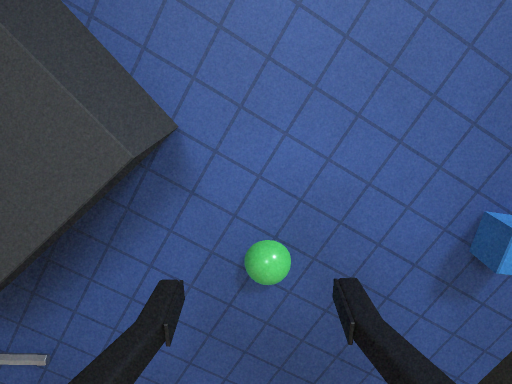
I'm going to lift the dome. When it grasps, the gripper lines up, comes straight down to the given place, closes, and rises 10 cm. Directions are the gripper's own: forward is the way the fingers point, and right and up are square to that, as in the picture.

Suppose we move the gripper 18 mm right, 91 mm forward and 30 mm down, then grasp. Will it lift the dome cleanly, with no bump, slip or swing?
No.

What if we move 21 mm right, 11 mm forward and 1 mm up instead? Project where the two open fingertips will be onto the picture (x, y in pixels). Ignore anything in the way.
[230, 274] and [370, 272]

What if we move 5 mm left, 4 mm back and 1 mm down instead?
[172, 295] and [324, 294]
